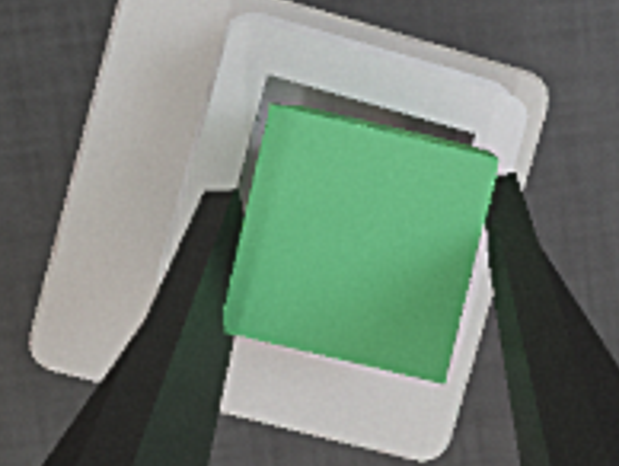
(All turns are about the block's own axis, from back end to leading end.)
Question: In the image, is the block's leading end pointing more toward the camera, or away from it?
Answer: Away
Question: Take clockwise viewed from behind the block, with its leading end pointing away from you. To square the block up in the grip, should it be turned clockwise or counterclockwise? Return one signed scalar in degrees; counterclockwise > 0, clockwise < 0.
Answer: 17
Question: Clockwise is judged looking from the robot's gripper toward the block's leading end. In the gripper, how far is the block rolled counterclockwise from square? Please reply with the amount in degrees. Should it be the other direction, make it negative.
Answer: -17
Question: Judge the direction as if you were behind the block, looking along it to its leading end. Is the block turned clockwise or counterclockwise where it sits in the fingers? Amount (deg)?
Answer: Clockwise, 17 deg
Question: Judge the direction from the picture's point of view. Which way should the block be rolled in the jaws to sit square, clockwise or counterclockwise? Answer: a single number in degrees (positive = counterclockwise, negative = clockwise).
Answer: 17
